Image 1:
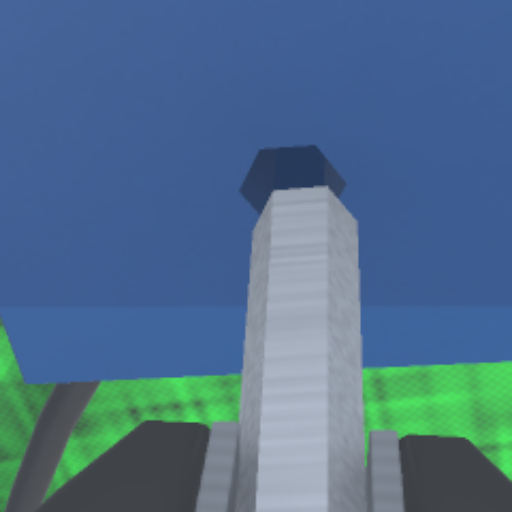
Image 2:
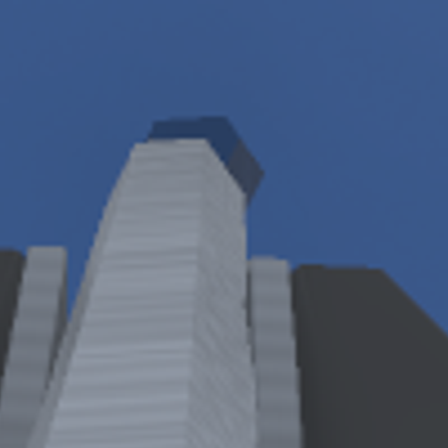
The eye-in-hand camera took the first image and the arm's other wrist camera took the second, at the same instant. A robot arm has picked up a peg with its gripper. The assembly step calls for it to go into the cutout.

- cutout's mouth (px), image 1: (292, 187)
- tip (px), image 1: (304, 226)
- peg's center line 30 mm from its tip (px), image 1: (299, 463)
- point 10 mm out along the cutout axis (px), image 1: (288, 250)
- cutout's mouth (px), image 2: (194, 178)
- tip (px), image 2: (175, 198)
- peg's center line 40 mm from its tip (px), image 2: (151, 372)
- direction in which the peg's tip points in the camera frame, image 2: [0.08, -0.22, 0.97]
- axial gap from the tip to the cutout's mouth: 6.6 mm
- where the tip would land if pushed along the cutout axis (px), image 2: (176, 180)
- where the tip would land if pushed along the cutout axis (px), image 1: (306, 185)
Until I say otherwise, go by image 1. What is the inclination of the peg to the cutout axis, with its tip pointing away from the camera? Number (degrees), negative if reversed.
0.1
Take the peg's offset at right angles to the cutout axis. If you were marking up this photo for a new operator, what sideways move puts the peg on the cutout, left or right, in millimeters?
Left, 1.4 mm
